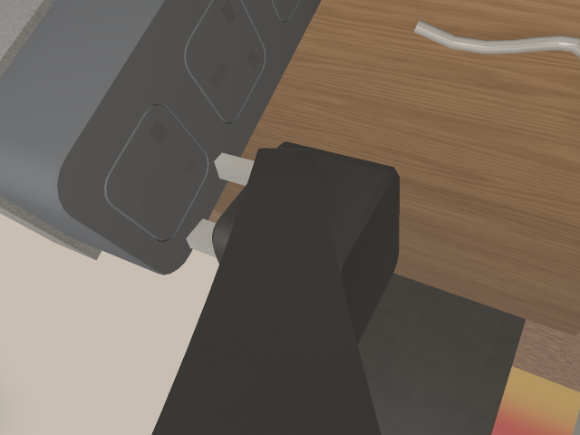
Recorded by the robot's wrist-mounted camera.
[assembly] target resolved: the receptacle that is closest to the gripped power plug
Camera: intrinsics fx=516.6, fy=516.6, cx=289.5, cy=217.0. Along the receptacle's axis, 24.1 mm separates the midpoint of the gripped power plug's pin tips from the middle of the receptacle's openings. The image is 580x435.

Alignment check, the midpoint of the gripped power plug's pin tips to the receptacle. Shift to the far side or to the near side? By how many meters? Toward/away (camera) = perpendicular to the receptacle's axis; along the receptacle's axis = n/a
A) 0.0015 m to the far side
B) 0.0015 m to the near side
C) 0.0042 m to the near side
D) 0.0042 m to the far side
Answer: D
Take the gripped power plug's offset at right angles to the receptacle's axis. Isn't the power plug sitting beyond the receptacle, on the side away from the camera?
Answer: No
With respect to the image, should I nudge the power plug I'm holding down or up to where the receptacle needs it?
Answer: up
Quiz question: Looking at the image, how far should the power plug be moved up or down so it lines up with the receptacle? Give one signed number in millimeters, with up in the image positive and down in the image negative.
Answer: +6.6 mm
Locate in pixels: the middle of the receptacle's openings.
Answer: (162, 176)
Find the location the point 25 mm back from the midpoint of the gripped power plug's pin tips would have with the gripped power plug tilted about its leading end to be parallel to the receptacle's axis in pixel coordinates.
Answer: (284, 239)
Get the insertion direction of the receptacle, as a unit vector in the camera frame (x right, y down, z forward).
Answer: [-0.86, -0.27, 0.43]
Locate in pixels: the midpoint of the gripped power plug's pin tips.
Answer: (210, 214)
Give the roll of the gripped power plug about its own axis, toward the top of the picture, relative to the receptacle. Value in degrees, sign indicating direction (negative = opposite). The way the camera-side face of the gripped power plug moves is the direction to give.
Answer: 19.4
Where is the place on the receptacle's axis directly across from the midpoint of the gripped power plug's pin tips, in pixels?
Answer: (224, 195)
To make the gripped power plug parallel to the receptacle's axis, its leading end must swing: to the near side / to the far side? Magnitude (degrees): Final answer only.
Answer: 0.0 degrees
